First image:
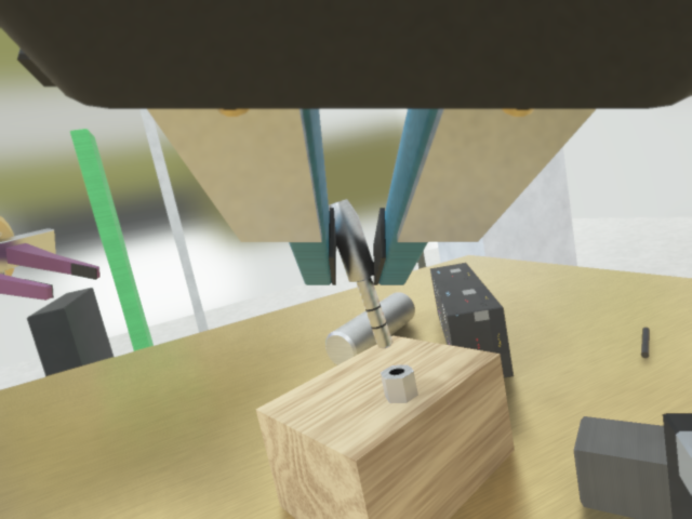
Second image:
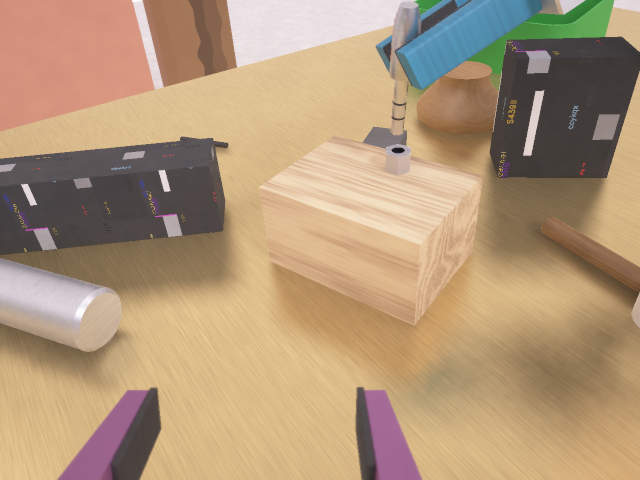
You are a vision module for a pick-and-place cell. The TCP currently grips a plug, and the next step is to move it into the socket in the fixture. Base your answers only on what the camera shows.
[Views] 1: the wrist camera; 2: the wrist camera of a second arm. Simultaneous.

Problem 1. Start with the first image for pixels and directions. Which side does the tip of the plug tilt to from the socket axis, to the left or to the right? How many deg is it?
Right, 7 deg
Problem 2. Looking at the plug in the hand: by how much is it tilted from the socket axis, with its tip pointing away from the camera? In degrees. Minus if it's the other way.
1
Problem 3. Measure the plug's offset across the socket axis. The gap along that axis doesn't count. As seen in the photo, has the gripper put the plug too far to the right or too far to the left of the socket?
It has put it too far to the left.
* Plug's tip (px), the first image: (386, 346)
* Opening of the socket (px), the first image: (396, 371)
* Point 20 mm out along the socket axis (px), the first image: (387, 324)
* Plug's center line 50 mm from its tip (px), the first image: (346, 228)
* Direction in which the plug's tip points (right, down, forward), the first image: [0.32, 0.93, 0.16]
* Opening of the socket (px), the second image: (398, 150)
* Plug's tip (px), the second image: (396, 133)
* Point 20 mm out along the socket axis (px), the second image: (399, 112)
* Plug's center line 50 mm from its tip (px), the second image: (406, 30)
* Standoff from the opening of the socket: 10.6 mm
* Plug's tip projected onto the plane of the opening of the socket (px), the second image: (395, 153)
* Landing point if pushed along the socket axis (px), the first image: (390, 370)
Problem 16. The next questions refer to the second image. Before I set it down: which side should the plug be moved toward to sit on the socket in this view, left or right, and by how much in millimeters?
Right, 1.0 millimeters
